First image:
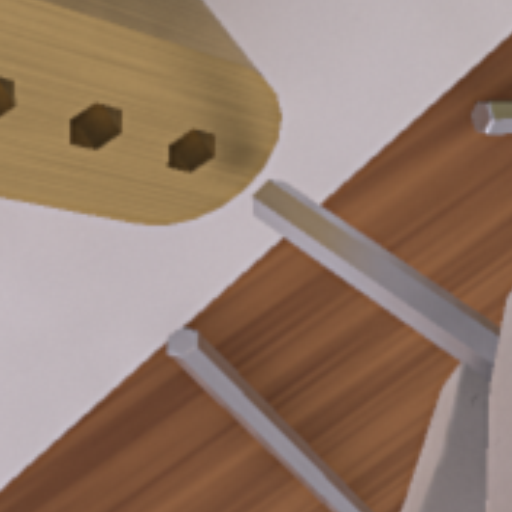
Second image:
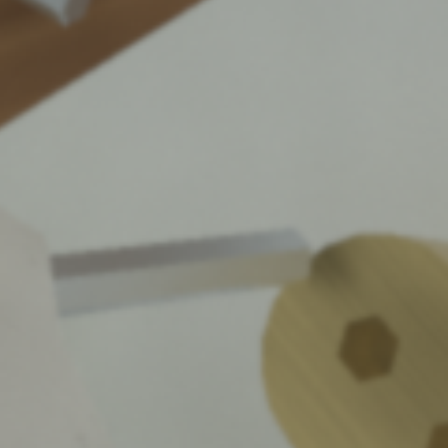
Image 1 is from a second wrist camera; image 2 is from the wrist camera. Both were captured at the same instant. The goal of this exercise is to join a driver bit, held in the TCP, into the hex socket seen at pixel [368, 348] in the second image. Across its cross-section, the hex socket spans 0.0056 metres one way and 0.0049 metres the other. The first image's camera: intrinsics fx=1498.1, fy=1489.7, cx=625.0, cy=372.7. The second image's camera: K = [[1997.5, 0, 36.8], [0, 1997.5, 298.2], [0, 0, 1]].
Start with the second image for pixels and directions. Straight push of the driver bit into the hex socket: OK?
No. Swing the driver bit's tail end 9 deg up in the image and 12 deg closer to the camera, pivoting on its leading end. Turn it 3 deg clockwise, as seen from its tail end. Move the driver bit 6.8 mm down in the image and 5.6 mm closer to the camera. Then slide it straight in.
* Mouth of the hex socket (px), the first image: (191, 151)
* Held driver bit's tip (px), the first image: (267, 197)
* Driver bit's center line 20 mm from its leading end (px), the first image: (397, 287)
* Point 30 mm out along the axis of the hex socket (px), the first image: (342, 358)
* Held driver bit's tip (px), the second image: (293, 256)
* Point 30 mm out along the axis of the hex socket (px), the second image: (163, 340)
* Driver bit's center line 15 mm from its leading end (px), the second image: (160, 273)
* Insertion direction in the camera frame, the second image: [0.59, 0.04, 0.81]
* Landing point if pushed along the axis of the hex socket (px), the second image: (312, 258)
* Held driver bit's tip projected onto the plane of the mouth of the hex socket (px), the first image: (253, 178)
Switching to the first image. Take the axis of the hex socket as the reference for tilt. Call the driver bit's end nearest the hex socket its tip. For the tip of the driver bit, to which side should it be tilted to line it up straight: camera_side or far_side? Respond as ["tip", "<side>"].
["tip", "camera_side"]
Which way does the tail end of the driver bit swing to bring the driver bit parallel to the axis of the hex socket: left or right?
Left
